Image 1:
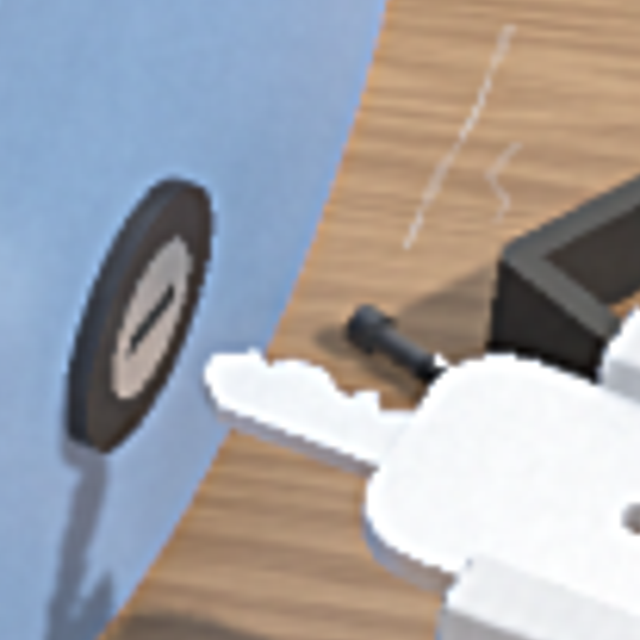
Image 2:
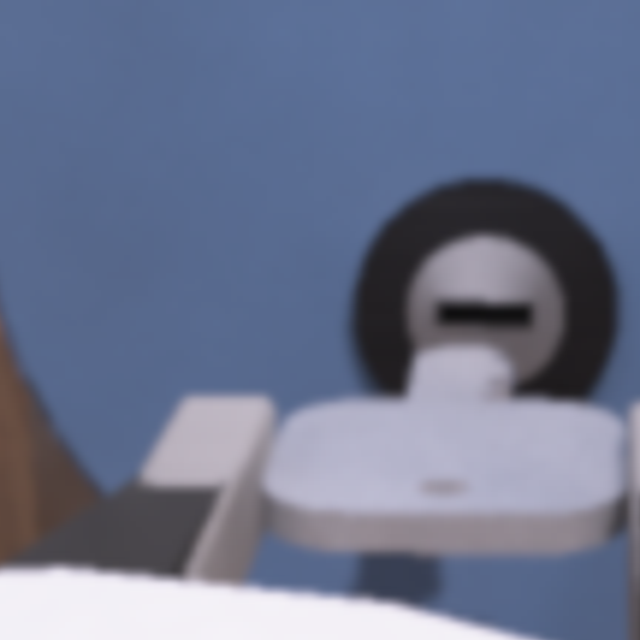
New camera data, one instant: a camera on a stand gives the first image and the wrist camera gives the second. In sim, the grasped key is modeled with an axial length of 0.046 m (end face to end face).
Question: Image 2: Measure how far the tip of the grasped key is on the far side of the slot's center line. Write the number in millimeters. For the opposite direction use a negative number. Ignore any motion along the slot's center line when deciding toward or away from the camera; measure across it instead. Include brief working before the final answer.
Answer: Image 2: tip at (466, 356), slot at (485, 314)
Image 1: tip at (208, 373), slot at (151, 319)
Let g be the gap along the axis, d the offset away from image 2's camera, and s the offset to the right in image 2
s ≈ -1.0 mm
In image 2 it looks 4.1 mm out along the axis: 0.26 g + 0.96 d + 0.01 s = 4.1
In image 1 it looks 6.4 mm out along the axis: 0.96 g + 0.16 d + 0.24 s = 6.4
Solving: g = 6.5 mm, d = 2.5 mm
Answer: 2.5

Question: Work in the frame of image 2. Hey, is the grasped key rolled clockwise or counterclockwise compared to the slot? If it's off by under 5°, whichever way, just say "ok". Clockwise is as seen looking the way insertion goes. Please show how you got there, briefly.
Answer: Across its tip, its midline runs from (452, 356) to (481, 356)
Matched to the slot, that would run from (452, 356) to (481, 356)
So it's rolled about 0°
Answer: ok
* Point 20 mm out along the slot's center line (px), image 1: (359, 397)
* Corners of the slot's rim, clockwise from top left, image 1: (174, 278), (172, 300), (127, 360), (129, 338)
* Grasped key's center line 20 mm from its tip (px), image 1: (419, 450)
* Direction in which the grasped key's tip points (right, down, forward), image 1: [-0.90, -0.33, 0.29]
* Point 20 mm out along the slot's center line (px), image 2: (475, 375)
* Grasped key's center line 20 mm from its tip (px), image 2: (456, 423)
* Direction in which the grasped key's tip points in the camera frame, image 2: [0.01, -0.30, 0.95]
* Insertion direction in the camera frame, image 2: [0.02, -0.30, 0.95]
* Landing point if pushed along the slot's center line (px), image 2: (470, 337)
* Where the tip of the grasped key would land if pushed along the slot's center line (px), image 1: (142, 348)
